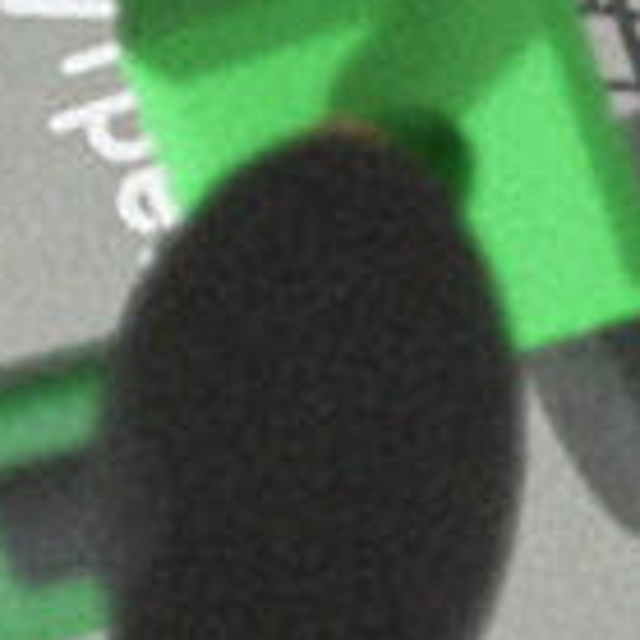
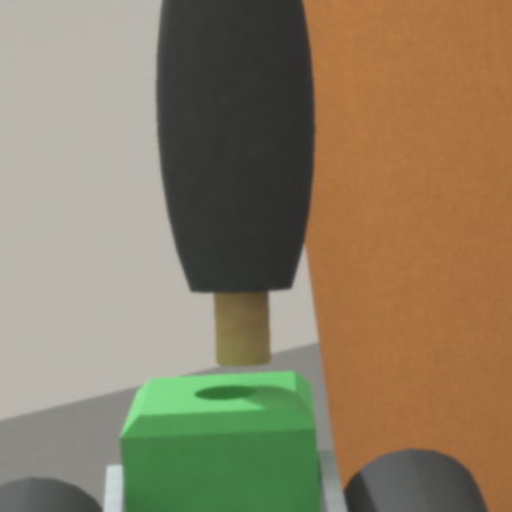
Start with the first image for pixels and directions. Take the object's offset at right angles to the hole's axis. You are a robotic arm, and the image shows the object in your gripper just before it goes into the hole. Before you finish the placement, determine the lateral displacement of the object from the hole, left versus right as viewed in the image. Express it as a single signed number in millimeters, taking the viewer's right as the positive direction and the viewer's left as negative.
-2.3 mm
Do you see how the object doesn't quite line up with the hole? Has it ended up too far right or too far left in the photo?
It's ended up too far left.
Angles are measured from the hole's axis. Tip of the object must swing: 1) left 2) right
1
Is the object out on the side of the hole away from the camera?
No
